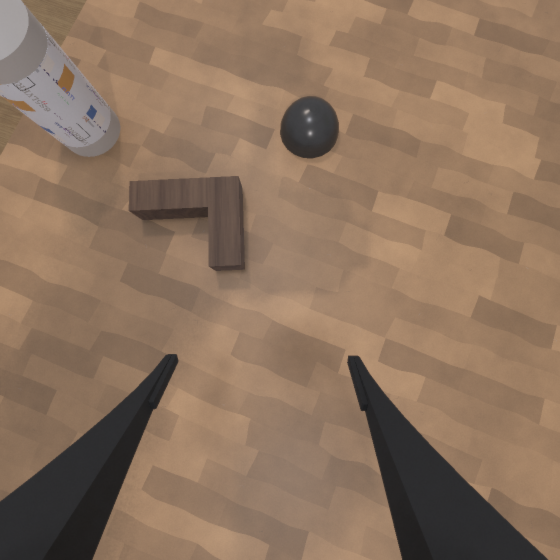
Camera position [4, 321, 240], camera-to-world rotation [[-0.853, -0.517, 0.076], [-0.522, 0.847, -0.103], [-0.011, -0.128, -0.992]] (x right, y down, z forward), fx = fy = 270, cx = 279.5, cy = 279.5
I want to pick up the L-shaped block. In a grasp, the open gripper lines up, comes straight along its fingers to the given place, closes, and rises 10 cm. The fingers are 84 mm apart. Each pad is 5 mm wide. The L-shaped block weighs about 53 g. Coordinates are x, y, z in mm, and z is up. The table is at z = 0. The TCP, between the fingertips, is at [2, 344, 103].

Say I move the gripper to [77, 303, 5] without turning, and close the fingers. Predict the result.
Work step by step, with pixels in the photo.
Open fingertips: [176, 254] and [270, 254]
Their height above the table: 5 mm
Way in: clear.
The fingers overlap it by 23 mm from their tips.
Width at the pads: 26 mm
Once gripped, the pads press on it head-on.
Weight: about 53 g
Center of mass: [201, 213]
The pads can hold that.
Answer: It's held firmly, and lifts cleanly.

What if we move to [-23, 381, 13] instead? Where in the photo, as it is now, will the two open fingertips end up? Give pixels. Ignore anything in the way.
[221, 396] and [325, 397]

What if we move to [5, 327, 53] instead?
[216, 321] and [338, 322]

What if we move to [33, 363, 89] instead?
[121, 353] and [275, 354]

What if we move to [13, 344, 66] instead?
[185, 338] and [317, 339]
